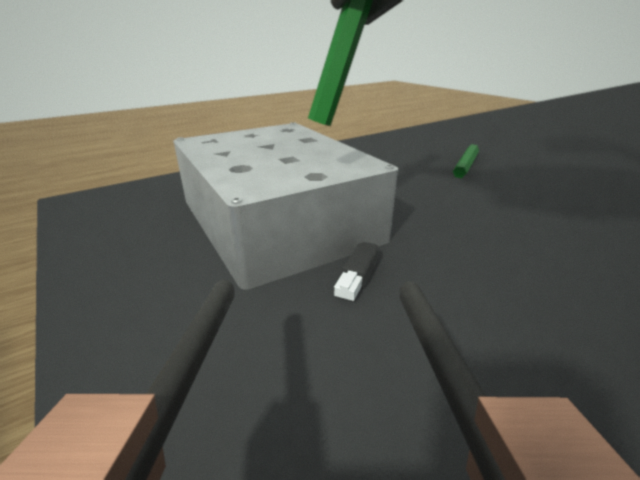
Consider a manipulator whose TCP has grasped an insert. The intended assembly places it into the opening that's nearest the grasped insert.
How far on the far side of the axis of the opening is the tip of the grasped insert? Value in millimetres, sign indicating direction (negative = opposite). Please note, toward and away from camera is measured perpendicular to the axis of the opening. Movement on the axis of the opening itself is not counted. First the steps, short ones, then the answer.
Lower end at (319, 122), opening at (315, 176)
Gap along the axis ≈ 33.8 mm
Pushed straight in, it lands at (319, 178)
Its miss has a component of 2.0 px towards the camera
Scale that way ≈ 0.59 px/mm
Offset = 2.0 / 0.59 = 3.4 mm
So: -3.4
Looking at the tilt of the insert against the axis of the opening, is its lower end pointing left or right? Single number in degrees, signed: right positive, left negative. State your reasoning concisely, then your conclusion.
Lower end at (319, 122)
50 mm back along its center line: (350, 26)
If it were straight, that would be at (318, 19)
The difference has a component of 32.0 px right
At about 1.97 px/mm, that's 32.0 / 1.97 = 16.2 mm
Its top leans asin(16.2 / 50) = 19° that way, so its lower end points left
So: -19
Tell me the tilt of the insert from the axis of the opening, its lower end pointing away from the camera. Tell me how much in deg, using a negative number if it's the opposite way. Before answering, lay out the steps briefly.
If it were straight, the insert would be seen about 77° from end-on
It's seen about 86° from end-on
Its top leans 86 - 77 = 9° away from the camera, so its lower end points towards the camera
So: -9
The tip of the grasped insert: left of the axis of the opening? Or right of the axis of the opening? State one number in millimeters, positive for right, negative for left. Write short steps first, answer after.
Lower end at (319, 122), opening at (315, 176)
Gap along the axis ≈ 33.8 mm
Pushed straight in, it lands at (319, 178)
Its miss has a component of 3.4 px right
Scale that way ≈ 1.62 px/mm
Offset = 3.4 / 1.62 = 2.1 mm
So: 2.1
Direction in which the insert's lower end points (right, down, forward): [-0.32, 0.88, 0.36]
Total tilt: 21°
